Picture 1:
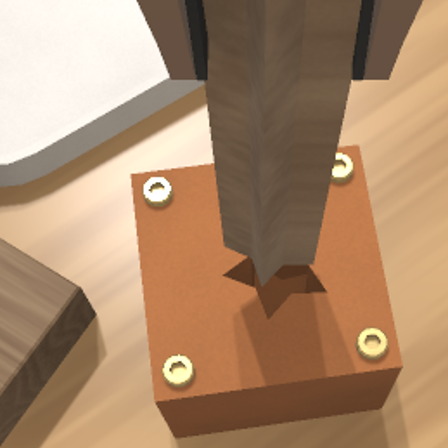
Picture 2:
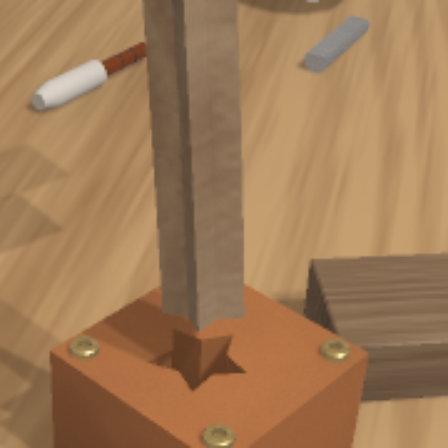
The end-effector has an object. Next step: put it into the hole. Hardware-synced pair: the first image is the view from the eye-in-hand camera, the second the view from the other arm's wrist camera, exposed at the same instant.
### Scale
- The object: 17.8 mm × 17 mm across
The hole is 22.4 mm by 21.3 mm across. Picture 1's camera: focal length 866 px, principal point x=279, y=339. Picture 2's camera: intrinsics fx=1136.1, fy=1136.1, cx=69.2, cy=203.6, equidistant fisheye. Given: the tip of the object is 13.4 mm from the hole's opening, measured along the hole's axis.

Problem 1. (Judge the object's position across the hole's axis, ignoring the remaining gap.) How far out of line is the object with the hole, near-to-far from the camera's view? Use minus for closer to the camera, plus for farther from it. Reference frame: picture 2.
+0.8 mm

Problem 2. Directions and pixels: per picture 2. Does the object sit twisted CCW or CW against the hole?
It sits twisted 2° CW.

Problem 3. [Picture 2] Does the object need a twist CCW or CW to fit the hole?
It needs a 2° twist CCW.

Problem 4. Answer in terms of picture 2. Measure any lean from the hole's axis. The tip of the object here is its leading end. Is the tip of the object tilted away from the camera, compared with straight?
No

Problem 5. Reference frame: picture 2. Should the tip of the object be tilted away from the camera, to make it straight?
Yes

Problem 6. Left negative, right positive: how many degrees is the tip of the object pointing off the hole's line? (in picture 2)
4°

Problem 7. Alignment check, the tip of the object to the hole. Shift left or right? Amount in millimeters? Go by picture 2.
left, 0.8 mm

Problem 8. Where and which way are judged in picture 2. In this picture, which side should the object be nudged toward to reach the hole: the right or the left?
It should be nudged toward the left.
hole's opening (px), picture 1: x=277, y=268
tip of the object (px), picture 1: x=271, y=241
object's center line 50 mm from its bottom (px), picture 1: x=277, y=124
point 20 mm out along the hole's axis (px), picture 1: x=277, y=227
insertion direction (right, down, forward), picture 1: [0.00, 0.31, 0.95]
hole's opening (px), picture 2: x=198, y=357
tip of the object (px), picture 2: x=205, y=307
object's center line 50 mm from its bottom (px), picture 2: x=196, y=93
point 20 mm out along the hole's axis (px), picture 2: x=202, y=285
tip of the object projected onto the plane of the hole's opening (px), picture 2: x=202, y=355
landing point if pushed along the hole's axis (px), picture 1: x=272, y=268
